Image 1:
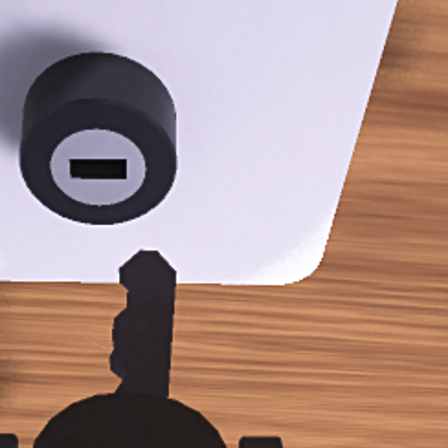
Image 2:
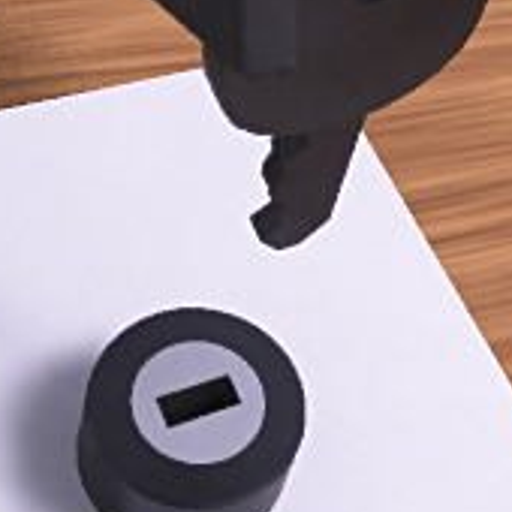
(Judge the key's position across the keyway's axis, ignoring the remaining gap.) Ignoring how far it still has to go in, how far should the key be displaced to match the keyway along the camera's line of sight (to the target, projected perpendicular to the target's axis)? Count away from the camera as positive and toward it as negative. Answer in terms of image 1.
+3.9 mm
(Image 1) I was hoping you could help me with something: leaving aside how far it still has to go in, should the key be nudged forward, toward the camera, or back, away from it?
back
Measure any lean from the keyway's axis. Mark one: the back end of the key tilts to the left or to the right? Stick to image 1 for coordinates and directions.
left
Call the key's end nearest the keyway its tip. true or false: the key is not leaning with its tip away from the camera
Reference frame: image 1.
true
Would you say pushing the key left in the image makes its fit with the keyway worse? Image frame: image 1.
No
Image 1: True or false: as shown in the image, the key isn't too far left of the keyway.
True
